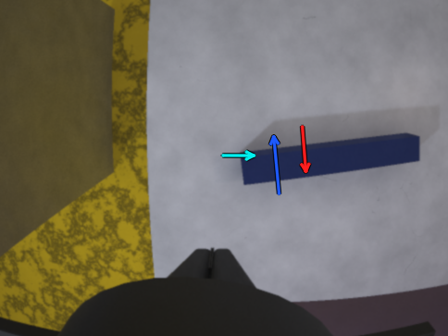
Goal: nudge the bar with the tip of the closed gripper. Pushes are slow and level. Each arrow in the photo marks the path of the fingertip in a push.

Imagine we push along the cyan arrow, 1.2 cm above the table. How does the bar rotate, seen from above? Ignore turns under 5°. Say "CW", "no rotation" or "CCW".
no rotation
